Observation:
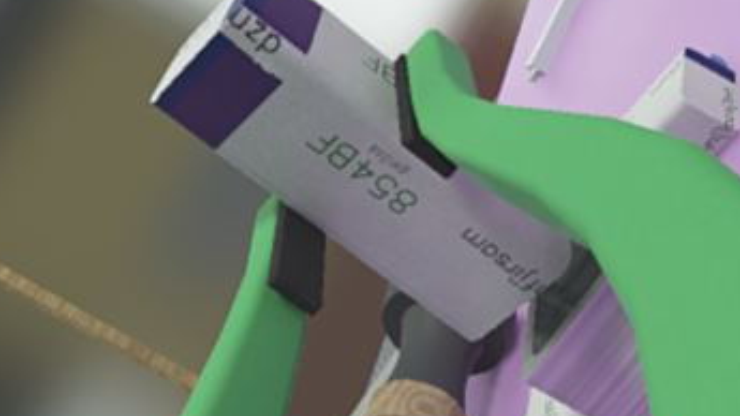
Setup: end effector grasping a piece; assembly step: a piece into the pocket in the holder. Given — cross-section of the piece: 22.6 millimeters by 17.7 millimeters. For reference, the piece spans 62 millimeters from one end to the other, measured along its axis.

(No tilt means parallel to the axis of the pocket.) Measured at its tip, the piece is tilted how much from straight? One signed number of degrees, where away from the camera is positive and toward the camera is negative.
+14°
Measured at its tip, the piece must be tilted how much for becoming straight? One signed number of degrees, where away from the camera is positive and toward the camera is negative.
-14°
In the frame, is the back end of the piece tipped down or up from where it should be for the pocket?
up
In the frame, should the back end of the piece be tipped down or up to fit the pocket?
down
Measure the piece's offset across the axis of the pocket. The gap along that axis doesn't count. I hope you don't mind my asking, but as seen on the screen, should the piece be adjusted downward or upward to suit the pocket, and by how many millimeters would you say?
Upward, 3.7 mm
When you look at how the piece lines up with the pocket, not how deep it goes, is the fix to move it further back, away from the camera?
No
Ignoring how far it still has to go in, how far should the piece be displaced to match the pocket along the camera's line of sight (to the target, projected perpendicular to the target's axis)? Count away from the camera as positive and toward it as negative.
-8.5 mm
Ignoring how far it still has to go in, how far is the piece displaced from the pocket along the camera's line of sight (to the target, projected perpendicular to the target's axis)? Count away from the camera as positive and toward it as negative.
+8.5 mm
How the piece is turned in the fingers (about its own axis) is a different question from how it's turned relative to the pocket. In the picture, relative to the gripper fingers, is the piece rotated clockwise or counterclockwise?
It's rotated clockwise.
